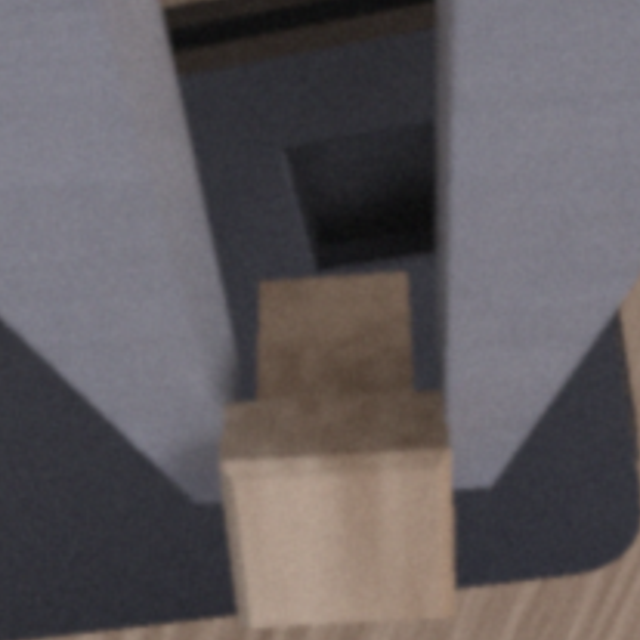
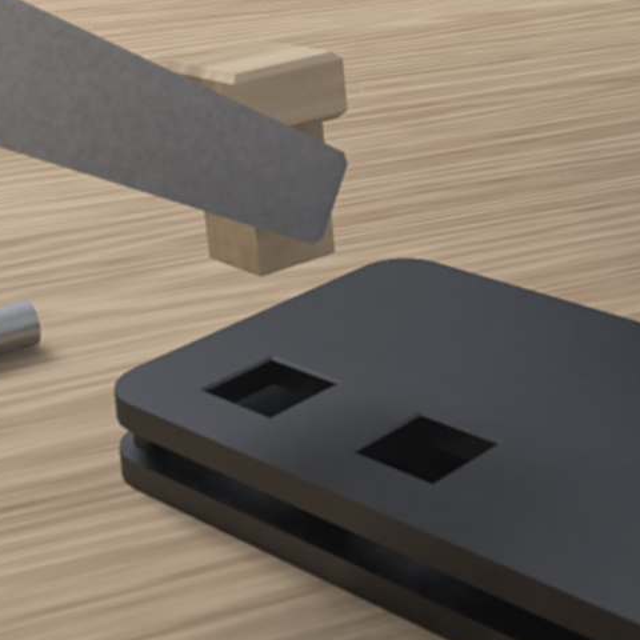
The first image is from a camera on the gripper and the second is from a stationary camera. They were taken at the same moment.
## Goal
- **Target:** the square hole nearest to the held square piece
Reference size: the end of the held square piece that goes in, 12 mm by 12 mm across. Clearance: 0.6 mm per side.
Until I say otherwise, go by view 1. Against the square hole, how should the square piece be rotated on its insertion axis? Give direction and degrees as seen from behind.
Anticlockwise 9°

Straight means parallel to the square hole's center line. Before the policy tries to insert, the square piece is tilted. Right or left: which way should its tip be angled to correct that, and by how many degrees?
Right, 4 degrees

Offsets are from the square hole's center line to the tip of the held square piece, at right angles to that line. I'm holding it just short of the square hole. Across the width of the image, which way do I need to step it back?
To the right.

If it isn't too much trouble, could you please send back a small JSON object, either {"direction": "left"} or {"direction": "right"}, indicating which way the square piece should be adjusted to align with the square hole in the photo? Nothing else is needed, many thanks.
{"direction": "right"}
